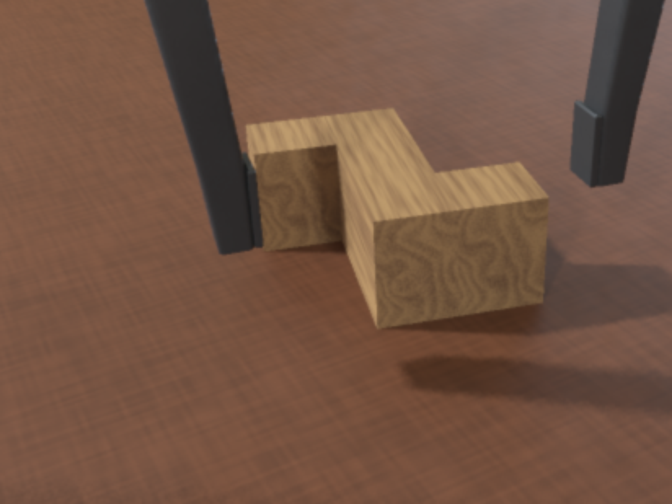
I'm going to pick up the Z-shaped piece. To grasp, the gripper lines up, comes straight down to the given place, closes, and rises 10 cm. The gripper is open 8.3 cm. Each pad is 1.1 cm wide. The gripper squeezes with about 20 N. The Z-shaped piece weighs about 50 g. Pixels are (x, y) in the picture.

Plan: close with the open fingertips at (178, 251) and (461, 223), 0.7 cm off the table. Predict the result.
It's held firmly, and lifts cleanly.
